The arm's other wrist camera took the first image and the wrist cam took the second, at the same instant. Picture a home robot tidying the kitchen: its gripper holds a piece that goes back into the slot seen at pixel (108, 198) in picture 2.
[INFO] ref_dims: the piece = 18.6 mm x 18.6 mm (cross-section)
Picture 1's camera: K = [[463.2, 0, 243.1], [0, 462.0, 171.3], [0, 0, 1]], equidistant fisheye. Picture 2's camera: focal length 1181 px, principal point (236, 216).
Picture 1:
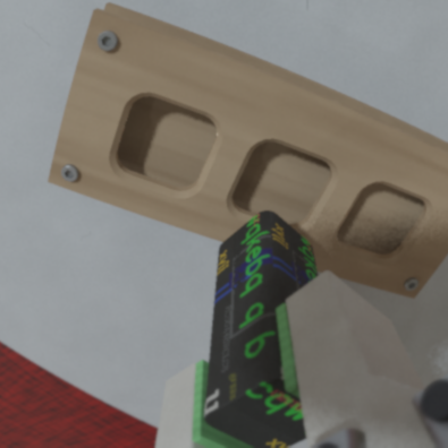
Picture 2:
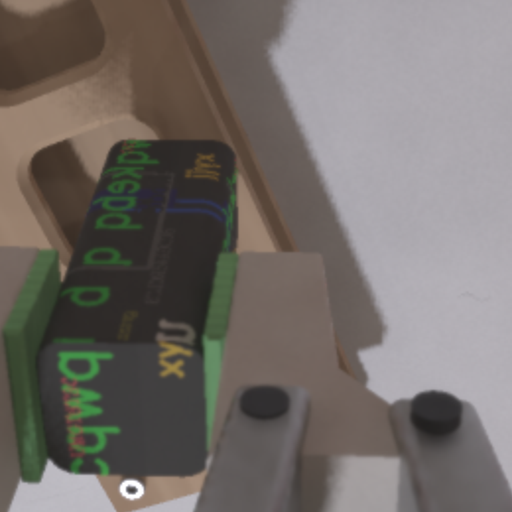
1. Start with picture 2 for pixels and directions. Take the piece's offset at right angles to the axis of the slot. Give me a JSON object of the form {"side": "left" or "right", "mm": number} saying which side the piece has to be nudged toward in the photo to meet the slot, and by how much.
{"side": "left", "mm": 9.1}

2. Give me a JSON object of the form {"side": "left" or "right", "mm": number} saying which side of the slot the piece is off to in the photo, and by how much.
{"side": "right", "mm": 9.1}

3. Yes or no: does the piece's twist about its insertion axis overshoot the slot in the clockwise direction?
Yes

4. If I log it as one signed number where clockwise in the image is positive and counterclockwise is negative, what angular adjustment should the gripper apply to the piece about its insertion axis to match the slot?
-22°

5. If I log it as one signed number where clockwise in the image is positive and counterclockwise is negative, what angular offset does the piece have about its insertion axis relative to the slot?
22°

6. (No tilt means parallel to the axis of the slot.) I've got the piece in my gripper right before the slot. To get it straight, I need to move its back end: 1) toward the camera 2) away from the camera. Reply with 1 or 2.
1

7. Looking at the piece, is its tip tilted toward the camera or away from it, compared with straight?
toward

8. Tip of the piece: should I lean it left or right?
Right.

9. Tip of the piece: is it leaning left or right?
Left.

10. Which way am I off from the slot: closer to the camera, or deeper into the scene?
Closer to the camera.

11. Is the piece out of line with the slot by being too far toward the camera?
Yes
